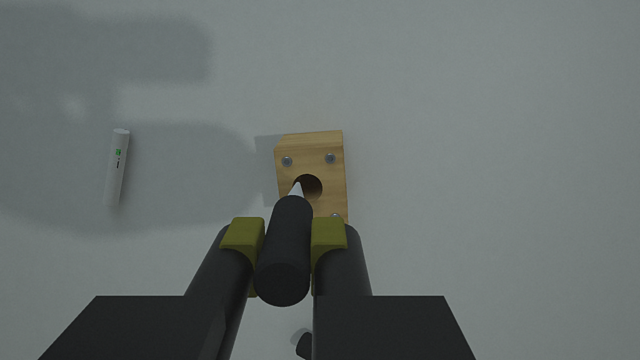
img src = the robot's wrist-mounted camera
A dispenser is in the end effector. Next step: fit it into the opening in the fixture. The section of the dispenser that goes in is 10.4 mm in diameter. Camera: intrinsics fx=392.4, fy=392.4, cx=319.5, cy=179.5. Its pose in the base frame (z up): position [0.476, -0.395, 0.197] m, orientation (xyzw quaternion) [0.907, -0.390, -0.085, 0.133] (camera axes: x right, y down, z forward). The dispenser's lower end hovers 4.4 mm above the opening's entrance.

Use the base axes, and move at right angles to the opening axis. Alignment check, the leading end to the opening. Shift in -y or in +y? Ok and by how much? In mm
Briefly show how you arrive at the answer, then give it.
Move right ≈ 4.4 mm, along [0.45, -0.89, 0.00]
Move away from the camera ≈ 2.2 mm, along [-0.89, -0.45, 0.00]
y: 4.4 × -0.89 + 2.2 × -0.45 = -4.9 mm
=> 4.9 mm -y
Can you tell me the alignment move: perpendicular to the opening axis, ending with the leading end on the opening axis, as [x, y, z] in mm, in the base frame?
[0.0, -5.0, 0.0]
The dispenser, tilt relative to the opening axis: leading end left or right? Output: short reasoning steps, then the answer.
Leading end at (297, 184)
50 mm back along its center line: (289, 236)
If it were straight, that would be at (280, 236)
The difference has a component of 8.2 px right
At about 3.27 px/mm, that's 8.2 / 3.27 = 2.5 mm
Its rear end leans asin(2.5 / 50) = 3° that way, so its leading end points left
=> Left
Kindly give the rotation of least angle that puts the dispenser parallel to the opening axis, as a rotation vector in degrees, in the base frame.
[-2, -2, 0]
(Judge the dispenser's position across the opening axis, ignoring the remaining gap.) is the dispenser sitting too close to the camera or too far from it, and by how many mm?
too close to the camera, 2.2 mm
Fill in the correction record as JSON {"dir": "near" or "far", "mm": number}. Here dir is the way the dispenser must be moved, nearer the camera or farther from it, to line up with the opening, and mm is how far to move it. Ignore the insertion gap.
{"dir": "far", "mm": 2.2}
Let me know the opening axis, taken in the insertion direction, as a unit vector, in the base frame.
[0.00, 0.00, -1.00]
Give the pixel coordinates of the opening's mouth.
(307, 188)
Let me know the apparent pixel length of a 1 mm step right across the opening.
2.3
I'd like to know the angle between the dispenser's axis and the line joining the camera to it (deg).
19
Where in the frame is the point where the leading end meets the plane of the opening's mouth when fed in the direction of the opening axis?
(299, 181)
